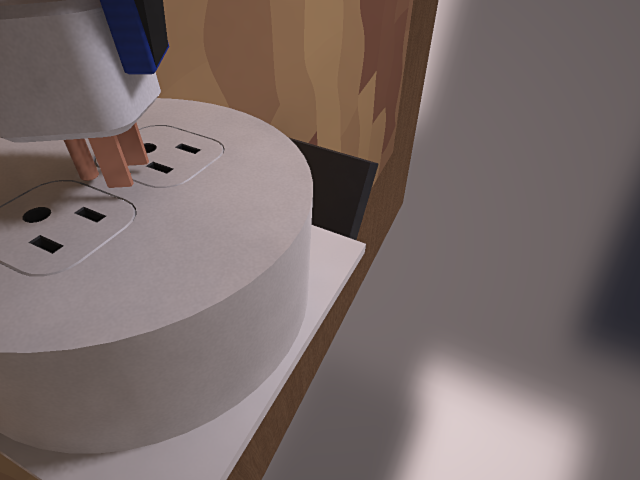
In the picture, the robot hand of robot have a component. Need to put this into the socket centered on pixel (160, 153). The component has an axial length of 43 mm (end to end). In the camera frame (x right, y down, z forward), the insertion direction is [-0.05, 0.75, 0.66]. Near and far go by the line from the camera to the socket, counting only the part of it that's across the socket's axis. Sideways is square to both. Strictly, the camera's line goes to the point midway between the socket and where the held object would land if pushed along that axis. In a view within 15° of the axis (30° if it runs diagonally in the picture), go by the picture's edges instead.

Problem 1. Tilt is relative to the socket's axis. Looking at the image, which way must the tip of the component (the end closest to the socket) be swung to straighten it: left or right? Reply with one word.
left
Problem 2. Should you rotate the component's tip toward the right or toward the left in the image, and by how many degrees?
Toward the left, 4°
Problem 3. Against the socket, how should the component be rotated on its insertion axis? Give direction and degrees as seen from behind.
Clockwise 26°
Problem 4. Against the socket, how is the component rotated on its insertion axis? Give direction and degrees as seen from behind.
Anticlockwise 26°
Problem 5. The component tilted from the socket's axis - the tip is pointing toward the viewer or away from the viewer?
Toward
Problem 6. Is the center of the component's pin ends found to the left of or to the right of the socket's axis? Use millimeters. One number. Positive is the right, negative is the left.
-14.5
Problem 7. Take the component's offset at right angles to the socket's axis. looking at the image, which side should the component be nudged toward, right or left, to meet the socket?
right
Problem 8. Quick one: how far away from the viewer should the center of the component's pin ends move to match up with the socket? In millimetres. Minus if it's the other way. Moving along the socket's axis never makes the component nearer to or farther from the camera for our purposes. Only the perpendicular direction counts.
+11.7
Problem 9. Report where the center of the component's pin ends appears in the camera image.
(111, 176)
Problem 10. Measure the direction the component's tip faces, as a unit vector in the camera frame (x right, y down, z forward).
[0.07, 0.80, 0.59]
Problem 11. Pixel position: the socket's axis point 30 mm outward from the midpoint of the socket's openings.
(138, 51)
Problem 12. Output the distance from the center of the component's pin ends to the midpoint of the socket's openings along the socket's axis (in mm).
2.2 mm
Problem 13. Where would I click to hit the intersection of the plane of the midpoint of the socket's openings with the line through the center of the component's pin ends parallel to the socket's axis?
(113, 183)
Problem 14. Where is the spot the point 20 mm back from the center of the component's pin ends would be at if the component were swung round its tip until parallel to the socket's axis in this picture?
(89, 106)
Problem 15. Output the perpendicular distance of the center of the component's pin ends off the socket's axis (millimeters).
18.7 mm
